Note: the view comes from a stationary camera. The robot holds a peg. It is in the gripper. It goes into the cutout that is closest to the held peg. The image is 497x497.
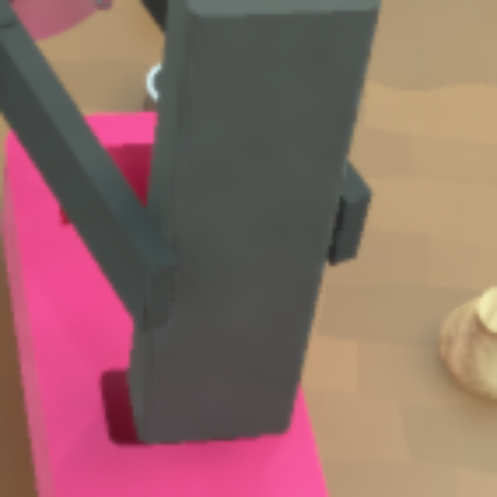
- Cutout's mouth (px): (182, 403)
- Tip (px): (208, 400)
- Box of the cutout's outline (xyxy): [97, 361, 268, 448]
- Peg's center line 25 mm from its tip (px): (218, 339)
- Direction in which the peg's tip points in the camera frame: [-0.08, 0.61, 0.79]
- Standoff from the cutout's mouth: 1 mm
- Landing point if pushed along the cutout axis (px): (208, 402)
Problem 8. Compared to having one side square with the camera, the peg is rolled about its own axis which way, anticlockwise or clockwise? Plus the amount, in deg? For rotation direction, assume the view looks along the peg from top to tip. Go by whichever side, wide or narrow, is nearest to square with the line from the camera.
16° anticlockwise
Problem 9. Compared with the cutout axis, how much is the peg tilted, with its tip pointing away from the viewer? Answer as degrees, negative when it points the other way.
3
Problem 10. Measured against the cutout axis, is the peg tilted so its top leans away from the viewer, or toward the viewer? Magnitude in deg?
3° toward
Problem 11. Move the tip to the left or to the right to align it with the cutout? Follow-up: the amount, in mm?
7 mm left
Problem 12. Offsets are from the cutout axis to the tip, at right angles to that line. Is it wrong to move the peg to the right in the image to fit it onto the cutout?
Yes
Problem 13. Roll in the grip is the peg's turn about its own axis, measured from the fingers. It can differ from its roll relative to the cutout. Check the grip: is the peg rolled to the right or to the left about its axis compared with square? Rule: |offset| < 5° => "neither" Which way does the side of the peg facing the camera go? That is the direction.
Left
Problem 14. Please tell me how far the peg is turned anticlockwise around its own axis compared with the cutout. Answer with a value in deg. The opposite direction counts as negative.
0
